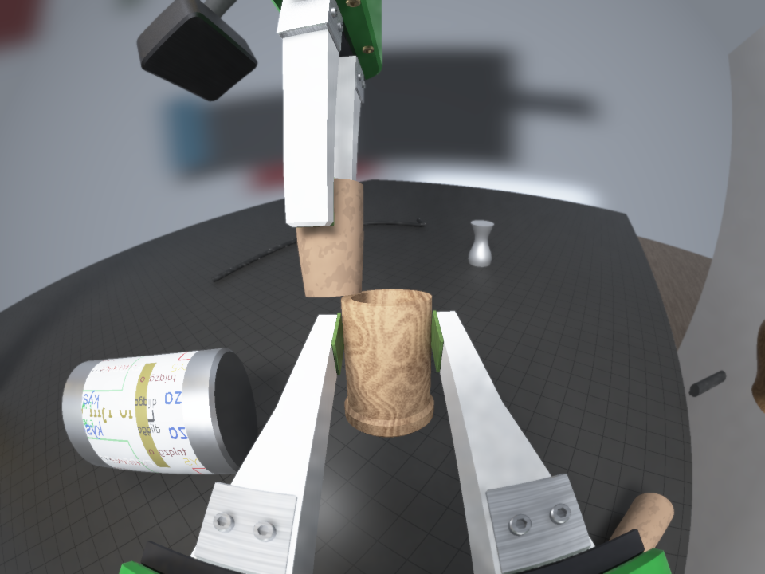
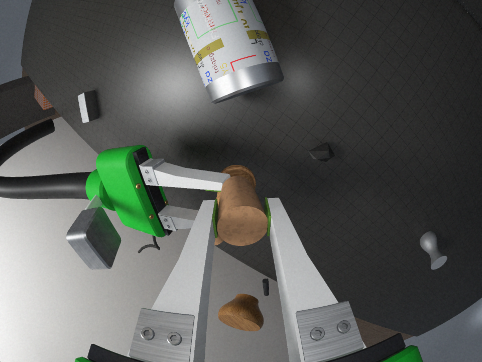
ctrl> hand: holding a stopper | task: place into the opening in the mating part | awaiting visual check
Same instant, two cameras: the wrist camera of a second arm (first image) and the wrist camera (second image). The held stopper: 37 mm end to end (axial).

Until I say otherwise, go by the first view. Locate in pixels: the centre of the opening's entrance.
[386, 296]
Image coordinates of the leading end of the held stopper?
[333, 293]
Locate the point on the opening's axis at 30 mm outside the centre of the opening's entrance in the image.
[383, 206]
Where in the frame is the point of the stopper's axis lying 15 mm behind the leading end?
[331, 250]
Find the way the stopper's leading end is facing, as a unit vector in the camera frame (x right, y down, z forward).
[0.05, 1.00, 0.07]
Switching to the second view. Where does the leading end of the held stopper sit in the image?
[236, 189]
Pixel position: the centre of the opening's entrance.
[236, 212]
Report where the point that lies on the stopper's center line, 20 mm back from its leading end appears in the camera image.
[239, 207]
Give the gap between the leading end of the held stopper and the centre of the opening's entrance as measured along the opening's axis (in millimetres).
0.9
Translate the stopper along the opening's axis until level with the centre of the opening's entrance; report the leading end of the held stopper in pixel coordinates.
[236, 189]
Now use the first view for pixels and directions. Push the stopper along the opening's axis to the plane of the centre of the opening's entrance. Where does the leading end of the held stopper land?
[333, 296]
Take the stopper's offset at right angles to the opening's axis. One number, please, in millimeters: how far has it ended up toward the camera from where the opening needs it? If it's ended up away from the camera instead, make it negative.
-4.5 mm
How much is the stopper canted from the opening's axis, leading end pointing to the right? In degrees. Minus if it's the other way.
1
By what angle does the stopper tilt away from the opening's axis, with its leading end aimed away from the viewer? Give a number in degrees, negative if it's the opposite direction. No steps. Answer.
-5
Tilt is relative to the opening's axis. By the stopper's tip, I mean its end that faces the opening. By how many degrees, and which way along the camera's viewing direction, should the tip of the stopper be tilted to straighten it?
5° away from the camera
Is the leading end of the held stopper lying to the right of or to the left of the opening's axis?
Left
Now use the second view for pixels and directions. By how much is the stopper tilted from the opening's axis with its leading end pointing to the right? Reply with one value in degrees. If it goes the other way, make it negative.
-4
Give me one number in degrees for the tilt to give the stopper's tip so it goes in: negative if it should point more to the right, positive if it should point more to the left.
-4°
